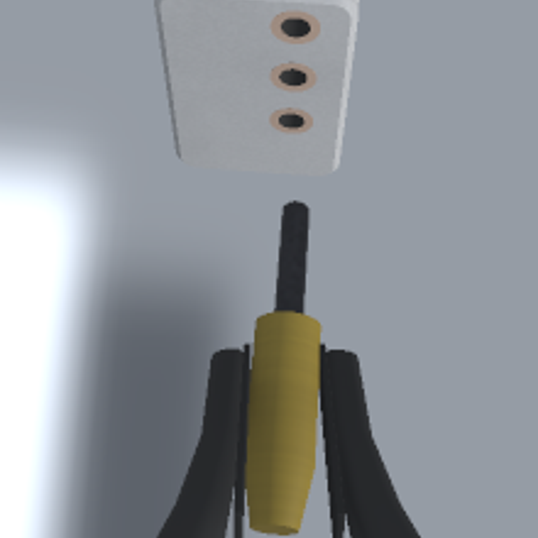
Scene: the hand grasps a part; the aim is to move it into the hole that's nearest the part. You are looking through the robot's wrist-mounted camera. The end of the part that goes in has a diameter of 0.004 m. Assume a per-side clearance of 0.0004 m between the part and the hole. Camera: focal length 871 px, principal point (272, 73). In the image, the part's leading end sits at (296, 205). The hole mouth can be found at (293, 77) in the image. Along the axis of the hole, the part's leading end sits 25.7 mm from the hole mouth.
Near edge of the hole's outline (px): (293, 68)
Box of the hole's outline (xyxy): [279, 68, 307, 86]
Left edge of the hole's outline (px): (279, 76)
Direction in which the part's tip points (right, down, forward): [0.08, -0.79, 0.61]
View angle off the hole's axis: 52°
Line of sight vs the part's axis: 61°
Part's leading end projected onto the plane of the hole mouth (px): (305, 67)
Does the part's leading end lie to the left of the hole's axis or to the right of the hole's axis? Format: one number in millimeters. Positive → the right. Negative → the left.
2
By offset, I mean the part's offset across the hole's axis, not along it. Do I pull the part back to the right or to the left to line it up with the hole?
left
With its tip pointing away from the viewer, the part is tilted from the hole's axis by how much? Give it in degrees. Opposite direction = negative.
0
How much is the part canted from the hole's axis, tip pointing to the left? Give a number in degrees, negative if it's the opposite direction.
0
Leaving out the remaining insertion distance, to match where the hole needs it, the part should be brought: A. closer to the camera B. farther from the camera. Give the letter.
B
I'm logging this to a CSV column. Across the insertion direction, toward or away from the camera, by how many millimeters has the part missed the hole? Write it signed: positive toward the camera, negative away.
3
